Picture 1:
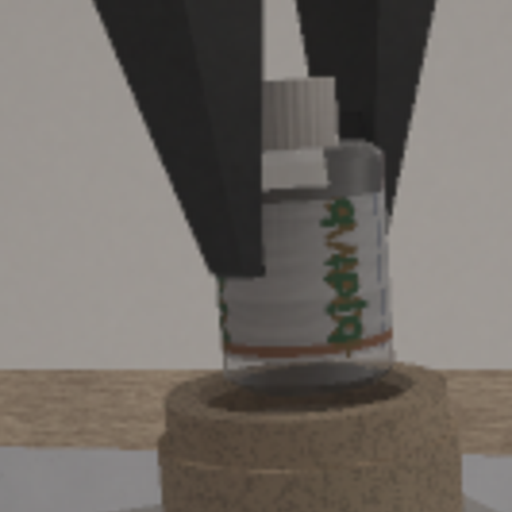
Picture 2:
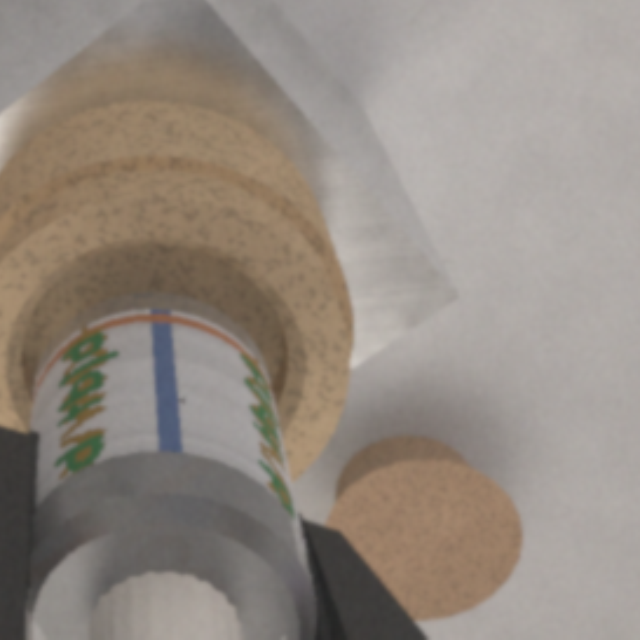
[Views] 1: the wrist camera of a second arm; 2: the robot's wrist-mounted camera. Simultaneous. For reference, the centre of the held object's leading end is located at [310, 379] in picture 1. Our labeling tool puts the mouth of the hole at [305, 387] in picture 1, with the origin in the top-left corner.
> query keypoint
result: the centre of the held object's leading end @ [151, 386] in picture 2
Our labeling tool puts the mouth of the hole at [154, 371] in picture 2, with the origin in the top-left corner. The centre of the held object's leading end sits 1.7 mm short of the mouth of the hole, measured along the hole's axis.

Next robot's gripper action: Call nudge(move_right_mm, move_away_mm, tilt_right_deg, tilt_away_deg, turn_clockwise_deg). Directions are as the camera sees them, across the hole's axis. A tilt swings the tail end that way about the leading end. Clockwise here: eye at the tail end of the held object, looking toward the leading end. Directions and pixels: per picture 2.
nudge(0.6, -1.2, 0, 0, 0)
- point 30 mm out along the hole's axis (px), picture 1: [294, 222]
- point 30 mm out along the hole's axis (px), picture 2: [164, 530]
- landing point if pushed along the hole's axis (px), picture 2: [150, 379]
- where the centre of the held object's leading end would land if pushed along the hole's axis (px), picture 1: [310, 388]
